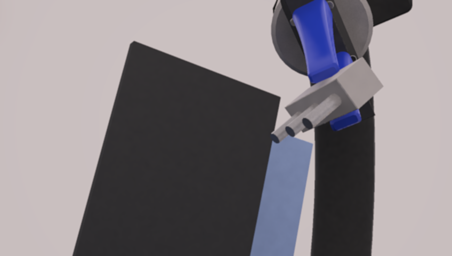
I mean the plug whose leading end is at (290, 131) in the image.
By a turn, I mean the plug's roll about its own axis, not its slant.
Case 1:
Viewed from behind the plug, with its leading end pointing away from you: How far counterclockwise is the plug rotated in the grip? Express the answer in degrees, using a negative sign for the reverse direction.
-16.3
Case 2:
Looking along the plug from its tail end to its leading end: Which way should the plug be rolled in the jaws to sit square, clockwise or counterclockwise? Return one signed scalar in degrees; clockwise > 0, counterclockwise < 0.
-16.3
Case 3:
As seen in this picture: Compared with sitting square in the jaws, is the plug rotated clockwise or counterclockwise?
counterclockwise
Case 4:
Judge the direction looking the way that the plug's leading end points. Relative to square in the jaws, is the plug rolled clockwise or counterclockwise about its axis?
clockwise
